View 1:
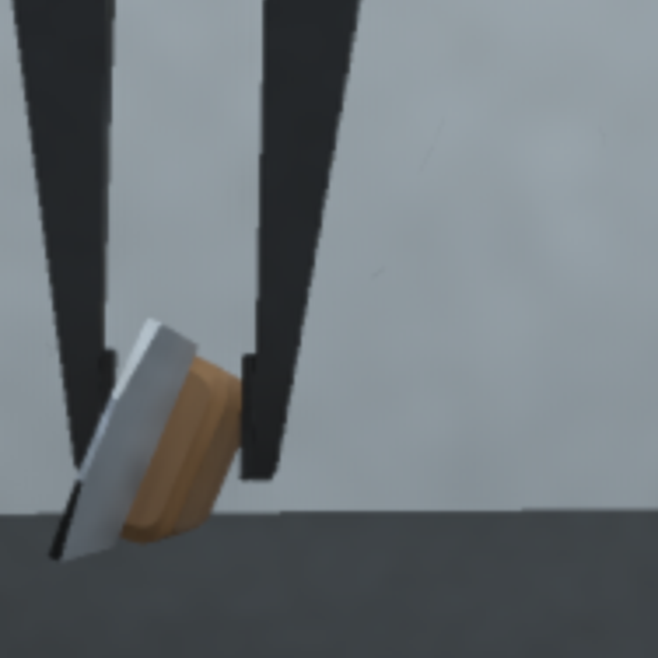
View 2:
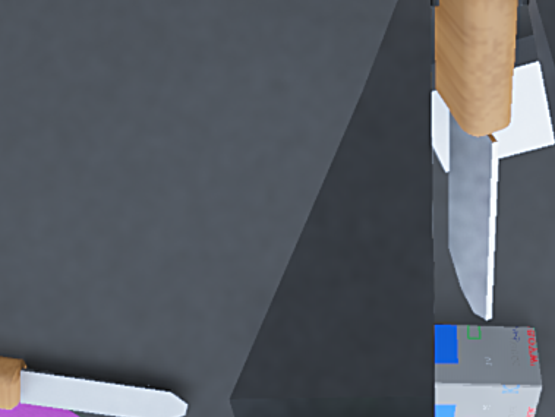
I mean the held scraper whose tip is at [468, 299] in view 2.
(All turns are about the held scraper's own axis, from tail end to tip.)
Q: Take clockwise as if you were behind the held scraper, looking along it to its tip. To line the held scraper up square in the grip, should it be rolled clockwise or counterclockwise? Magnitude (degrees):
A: Clockwise, 21°

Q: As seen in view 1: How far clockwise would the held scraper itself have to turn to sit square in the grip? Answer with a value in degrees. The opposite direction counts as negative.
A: -21
